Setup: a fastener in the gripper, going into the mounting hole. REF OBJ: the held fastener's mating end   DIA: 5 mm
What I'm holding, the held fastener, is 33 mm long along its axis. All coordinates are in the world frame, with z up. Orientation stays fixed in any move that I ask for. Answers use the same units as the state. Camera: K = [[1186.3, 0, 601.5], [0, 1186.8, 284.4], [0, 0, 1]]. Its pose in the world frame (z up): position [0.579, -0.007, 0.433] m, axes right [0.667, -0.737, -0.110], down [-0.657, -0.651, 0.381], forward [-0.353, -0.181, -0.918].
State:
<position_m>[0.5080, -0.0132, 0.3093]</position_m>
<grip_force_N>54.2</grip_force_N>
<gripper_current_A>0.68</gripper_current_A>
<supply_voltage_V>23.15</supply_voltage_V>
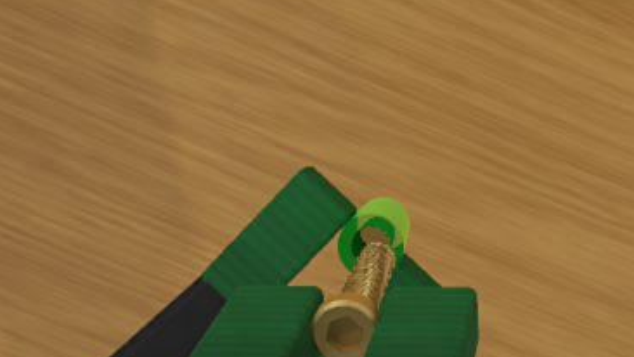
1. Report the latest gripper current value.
0.68 A
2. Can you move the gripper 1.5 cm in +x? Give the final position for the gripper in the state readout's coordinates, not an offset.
[0.5230, -0.0132, 0.3093]
